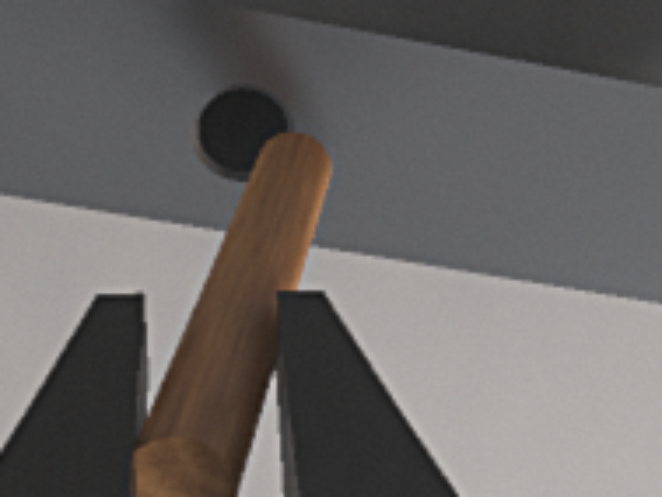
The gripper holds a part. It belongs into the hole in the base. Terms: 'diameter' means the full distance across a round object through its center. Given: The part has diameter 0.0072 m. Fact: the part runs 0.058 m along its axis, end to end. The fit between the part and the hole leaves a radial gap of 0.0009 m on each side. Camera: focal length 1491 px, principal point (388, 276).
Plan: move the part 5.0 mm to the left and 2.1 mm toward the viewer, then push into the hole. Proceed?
Not yet. Swing the part's back end 7.9° to the right and 3.4° away from the viewer, pivoting on its leading end. Then make that move, and guide it straight in.
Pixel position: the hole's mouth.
(242, 133)
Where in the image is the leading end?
(294, 166)
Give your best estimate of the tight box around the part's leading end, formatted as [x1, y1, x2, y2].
[258, 131, 331, 201]
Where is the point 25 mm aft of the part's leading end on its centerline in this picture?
(257, 270)
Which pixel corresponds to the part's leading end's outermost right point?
(331, 168)
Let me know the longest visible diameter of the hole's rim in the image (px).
91
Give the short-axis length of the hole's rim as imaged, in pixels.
84
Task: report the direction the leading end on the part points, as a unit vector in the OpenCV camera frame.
[0.06, -0.41, 0.91]
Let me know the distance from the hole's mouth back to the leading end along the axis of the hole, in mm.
3.3
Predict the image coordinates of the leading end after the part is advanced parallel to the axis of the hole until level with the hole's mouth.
(294, 153)
